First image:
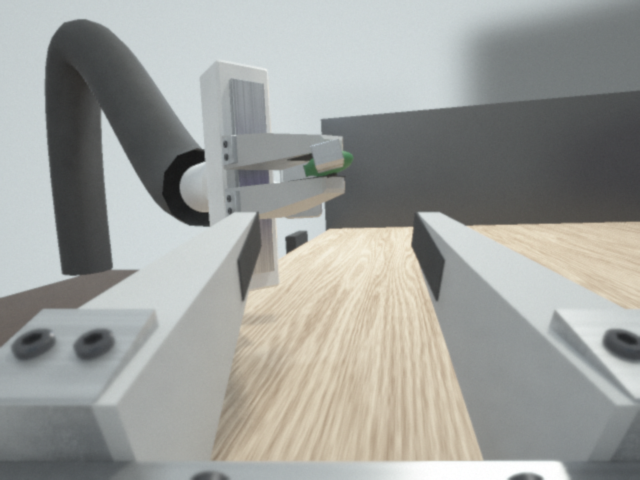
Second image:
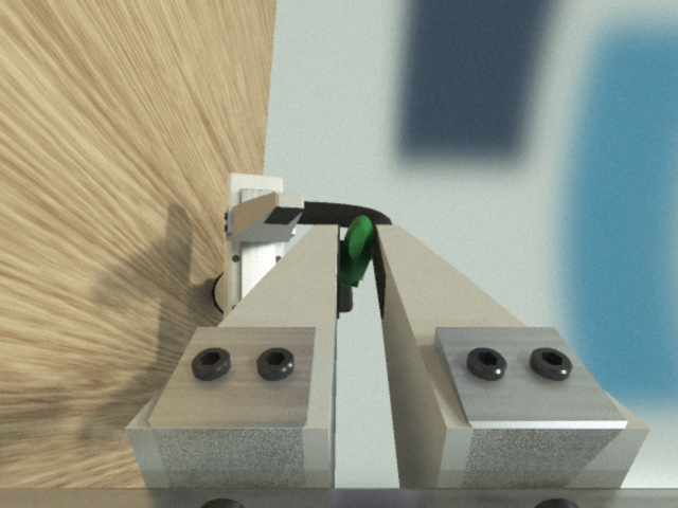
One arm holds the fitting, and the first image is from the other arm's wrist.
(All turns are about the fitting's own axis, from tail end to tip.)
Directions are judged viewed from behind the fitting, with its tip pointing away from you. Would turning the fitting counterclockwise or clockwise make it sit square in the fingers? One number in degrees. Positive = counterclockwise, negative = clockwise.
12.4
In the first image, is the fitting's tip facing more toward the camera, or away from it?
toward
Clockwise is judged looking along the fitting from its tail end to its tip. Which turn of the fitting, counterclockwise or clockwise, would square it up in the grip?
counterclockwise
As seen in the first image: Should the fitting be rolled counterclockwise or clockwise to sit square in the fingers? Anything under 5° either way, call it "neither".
clockwise
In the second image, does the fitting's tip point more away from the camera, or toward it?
away
